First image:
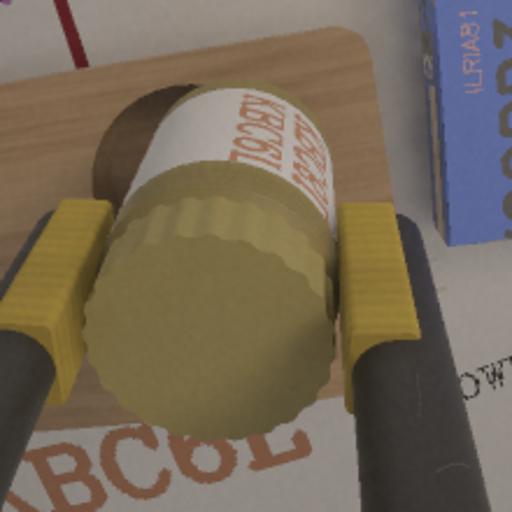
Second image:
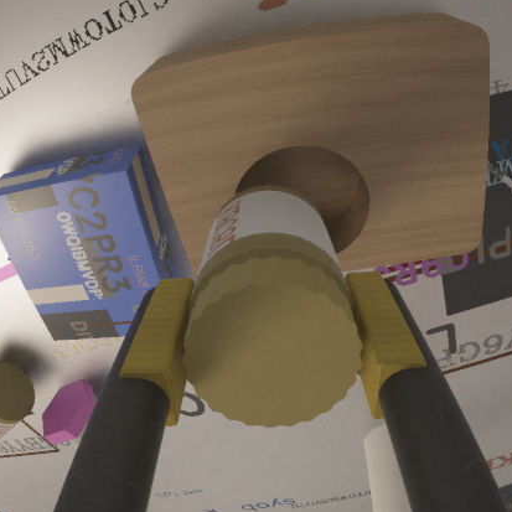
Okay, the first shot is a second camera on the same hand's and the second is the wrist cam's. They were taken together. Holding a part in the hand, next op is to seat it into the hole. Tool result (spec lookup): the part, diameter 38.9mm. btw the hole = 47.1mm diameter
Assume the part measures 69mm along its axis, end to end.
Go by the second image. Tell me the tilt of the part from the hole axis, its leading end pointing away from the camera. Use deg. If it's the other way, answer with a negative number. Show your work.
Leading end at (268,239)
50 mm back along its center line: (271,315)
If it were straight, that would be at (269,351)
The difference has a component of 31.6 px toward the camera
At about 2.82 px/mm, that's 31.6 / 2.82 = 11.2 mm
Its back end leans asin(11.2 / 50) = 13° that way, so its leading end points away from the camera
Final answer: 13

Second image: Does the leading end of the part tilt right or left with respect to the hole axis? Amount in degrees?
Left, 2°

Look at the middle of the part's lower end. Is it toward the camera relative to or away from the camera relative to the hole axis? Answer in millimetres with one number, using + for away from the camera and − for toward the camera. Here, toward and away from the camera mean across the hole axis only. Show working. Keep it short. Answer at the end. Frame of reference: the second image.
The second image: leading end at (268,239), hole at (302,208)
The first image: leading end at (241,161), hole at (192,187)
Let g be the gap along the axis, d the offset away from the second image's camera, and s the offset to the right in the second image
s ≈ -12.0 mm
In the second image it looks 8.9 mm out along the axis: 0.51 g + 0.86 d + 0.07 s = 8.9
In the first image it looks -10.2 mm out along the axis: 0.23 g - 0.81 d + 0.53 s = -10.2
Solving: g = 7.5 mm, d = 6.9 mm
Final answer: 6.9

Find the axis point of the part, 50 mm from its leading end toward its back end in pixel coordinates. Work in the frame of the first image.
(219,279)

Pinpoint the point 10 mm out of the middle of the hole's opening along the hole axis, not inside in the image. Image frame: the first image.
(186,196)

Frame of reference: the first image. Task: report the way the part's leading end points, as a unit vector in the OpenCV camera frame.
[0.00, -0.28, 0.96]

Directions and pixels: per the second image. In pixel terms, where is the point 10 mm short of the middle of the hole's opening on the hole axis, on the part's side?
(304,224)

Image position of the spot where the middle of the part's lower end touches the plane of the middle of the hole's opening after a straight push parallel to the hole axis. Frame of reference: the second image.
(268,227)

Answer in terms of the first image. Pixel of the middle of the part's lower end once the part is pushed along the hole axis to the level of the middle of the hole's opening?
(243,156)
